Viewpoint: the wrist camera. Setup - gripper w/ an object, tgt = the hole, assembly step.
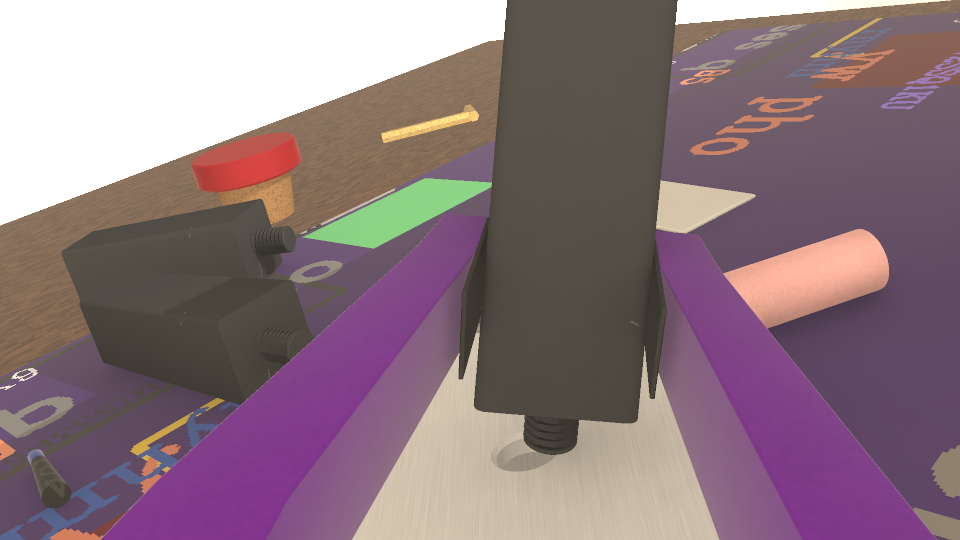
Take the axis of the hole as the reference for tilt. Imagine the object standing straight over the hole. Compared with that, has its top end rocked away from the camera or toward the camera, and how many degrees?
Toward the camera, 2 degrees.
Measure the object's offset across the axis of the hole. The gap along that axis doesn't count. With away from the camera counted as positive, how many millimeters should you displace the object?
0.6 mm
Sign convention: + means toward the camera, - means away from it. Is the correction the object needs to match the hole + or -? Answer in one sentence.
The correction is -.
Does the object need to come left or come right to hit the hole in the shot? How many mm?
Left, 4.7 mm
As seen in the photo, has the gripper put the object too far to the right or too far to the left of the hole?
It has put it too far to the right.
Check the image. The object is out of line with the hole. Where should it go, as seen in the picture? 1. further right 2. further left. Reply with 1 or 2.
2
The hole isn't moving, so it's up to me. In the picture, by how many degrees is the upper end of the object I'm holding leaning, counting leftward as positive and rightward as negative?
-15°
